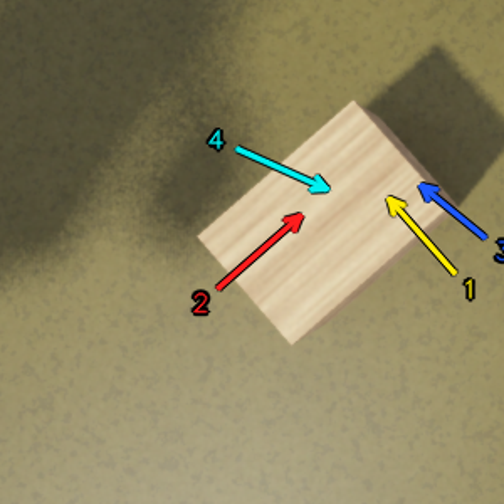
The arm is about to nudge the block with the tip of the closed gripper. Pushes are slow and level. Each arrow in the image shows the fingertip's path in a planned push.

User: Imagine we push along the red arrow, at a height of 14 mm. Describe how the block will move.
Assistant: It slides, and turns clockwise by about 20° (seen from above).
